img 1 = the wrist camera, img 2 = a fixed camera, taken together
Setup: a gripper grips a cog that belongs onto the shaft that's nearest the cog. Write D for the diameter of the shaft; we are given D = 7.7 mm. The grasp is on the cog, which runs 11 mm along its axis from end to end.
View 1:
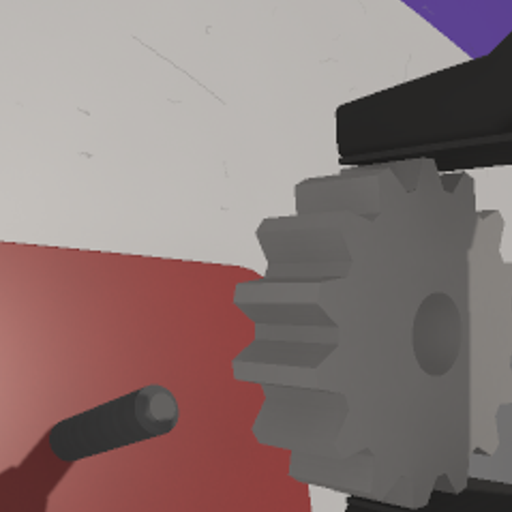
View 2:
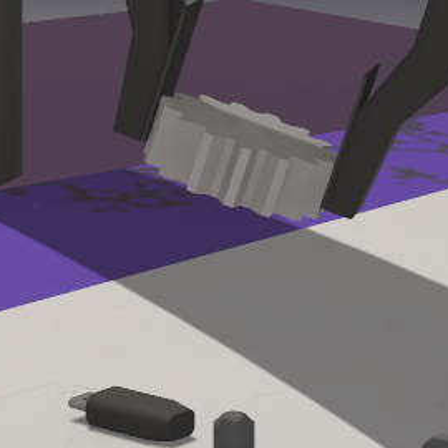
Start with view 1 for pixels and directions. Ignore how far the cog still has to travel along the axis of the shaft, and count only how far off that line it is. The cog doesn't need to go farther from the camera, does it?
Yes, it does.

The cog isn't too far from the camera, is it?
No, it isn't.

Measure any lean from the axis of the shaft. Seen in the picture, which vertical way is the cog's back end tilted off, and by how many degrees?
Down, 17°

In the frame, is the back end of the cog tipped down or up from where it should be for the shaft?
down

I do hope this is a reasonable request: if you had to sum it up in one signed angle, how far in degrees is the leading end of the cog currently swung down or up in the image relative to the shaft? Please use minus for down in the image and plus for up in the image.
+17°
